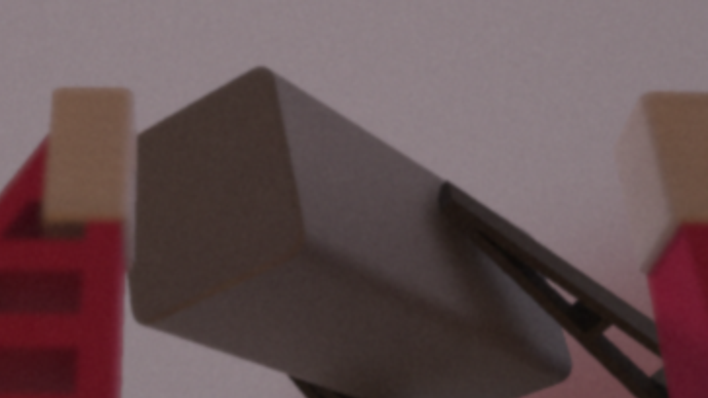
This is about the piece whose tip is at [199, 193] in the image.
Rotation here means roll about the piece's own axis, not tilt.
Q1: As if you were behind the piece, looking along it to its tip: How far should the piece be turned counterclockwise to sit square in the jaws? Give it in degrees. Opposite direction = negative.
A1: -20
